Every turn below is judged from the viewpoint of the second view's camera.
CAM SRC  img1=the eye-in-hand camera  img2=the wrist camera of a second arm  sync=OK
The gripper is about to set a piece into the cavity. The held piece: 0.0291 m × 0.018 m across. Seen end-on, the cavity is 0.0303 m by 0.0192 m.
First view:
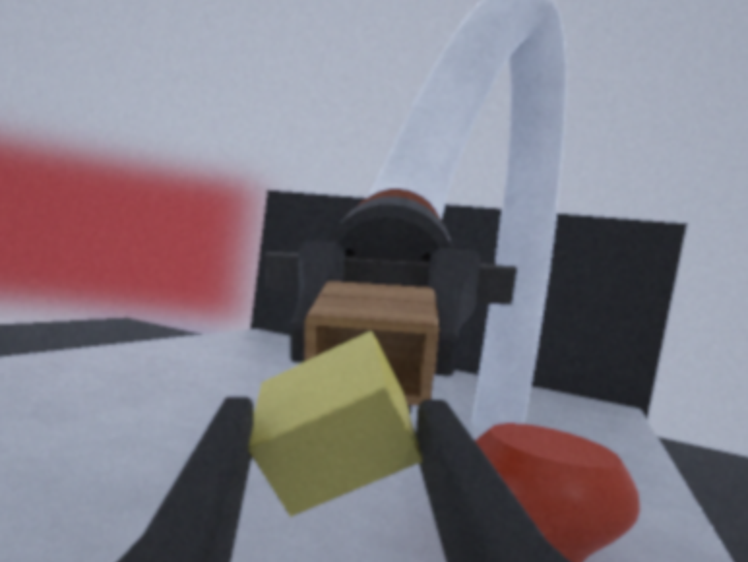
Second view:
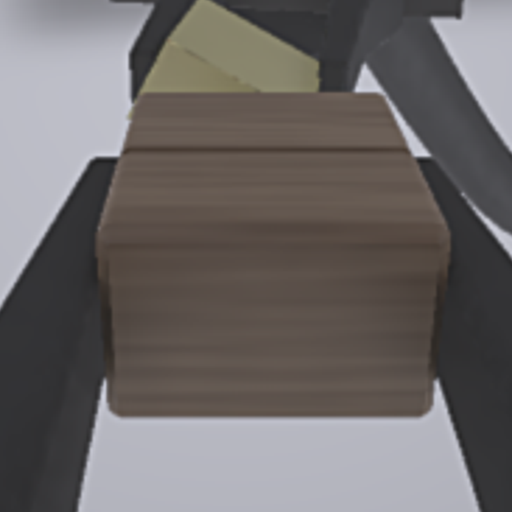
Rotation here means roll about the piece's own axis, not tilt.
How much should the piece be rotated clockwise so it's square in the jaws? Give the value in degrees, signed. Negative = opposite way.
-28

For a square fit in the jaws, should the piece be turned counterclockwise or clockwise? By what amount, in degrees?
28 degrees counterclockwise
